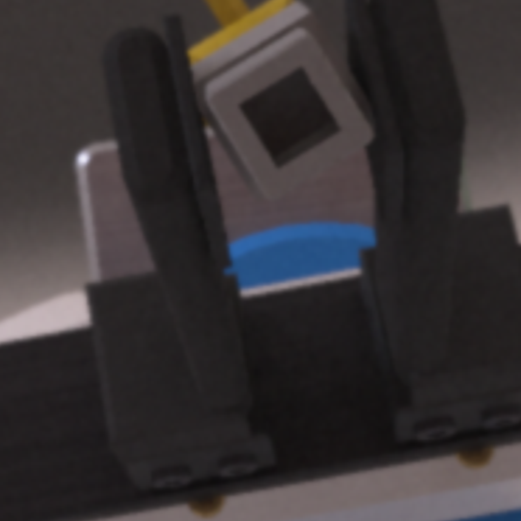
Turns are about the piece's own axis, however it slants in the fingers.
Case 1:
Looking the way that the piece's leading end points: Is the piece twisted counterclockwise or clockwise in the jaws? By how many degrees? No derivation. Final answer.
clockwise, 20 degrees
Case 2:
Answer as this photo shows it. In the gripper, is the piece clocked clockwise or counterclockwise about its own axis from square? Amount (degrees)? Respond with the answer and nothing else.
counterclockwise, 20 degrees
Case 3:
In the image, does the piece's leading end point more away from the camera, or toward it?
toward
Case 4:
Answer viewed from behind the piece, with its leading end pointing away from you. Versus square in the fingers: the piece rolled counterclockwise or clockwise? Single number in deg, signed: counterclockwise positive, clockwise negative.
-20
